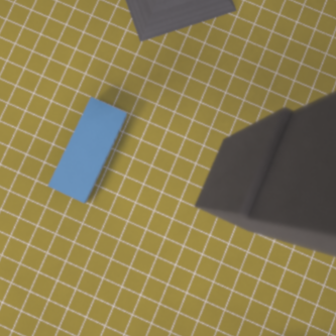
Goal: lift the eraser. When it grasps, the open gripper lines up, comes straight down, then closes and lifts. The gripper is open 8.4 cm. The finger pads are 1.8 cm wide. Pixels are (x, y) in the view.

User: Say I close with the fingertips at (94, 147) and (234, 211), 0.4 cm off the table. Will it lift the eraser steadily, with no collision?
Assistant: No
